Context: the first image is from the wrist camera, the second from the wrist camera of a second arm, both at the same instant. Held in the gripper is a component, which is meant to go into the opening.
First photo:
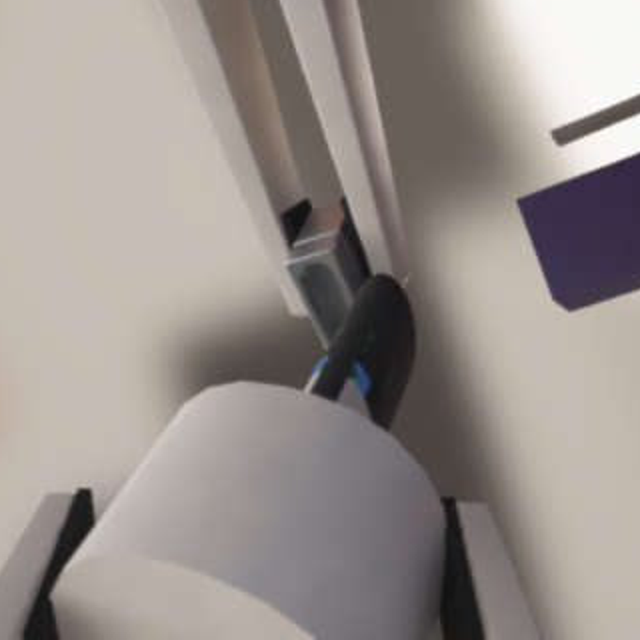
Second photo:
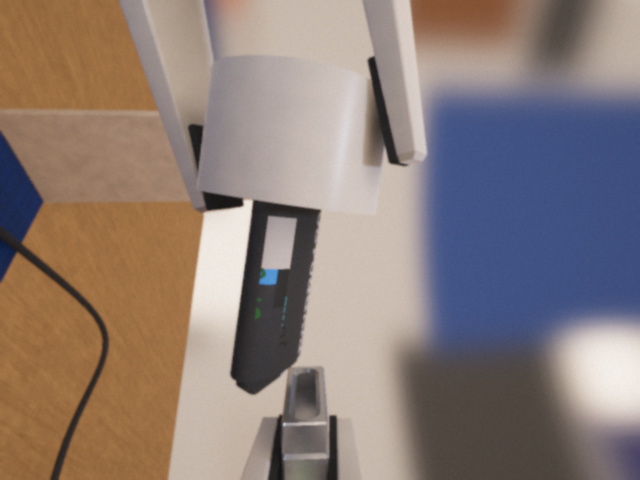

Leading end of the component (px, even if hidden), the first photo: (391, 321)
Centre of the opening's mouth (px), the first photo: (339, 323)
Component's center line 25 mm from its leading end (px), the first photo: (352, 404)
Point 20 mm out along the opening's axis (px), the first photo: (320, 384)
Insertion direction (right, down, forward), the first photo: [0.24, -0.36, 0.90]
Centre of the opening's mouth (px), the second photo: (305, 390)
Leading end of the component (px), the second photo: (265, 383)
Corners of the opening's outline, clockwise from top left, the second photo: (296, 370), (315, 369), (316, 416), (292, 417)
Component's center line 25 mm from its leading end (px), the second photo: (277, 295)
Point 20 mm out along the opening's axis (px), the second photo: (304, 318)
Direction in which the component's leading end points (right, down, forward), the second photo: [-0.14, 0.99, 0.09]
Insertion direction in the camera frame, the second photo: [0.01, 1.00, 0.09]
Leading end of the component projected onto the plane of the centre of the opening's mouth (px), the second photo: (265, 388)
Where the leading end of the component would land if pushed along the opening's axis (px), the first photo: (392, 317)
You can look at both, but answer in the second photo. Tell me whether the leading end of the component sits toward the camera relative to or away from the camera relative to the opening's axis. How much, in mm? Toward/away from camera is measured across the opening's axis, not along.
Away, 2.3 mm
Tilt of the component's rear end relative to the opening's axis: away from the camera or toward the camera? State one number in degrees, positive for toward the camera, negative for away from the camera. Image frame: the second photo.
1.3
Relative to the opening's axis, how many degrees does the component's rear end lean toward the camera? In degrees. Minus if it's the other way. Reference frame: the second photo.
1.3
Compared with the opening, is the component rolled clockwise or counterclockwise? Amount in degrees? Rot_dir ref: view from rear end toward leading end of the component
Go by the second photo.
Clockwise, 24.6°
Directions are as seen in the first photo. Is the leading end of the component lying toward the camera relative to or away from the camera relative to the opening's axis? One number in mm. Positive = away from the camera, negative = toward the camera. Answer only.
-5.1
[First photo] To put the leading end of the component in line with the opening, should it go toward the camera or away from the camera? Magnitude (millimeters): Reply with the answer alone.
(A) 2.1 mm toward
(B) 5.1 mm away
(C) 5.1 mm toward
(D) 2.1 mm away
B
